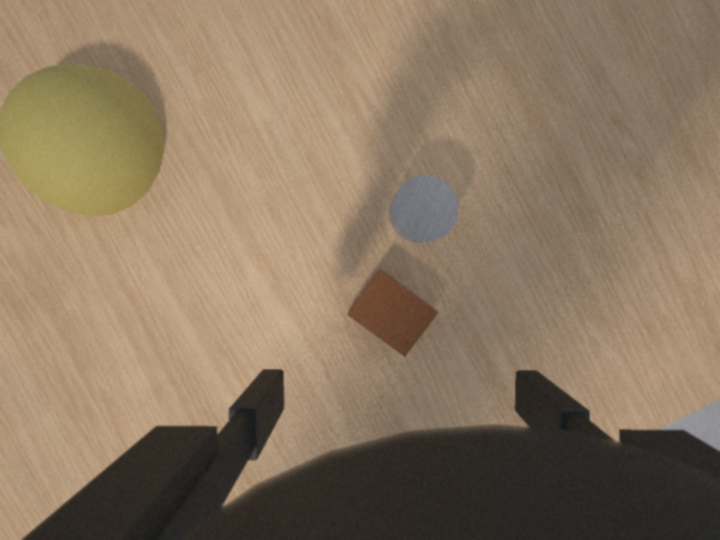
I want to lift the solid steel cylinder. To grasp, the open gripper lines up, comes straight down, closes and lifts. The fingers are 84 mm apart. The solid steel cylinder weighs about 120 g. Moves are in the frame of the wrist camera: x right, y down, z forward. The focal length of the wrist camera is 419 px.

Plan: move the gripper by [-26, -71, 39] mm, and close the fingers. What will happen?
A finger hits the solid steel cylinder on the way in.
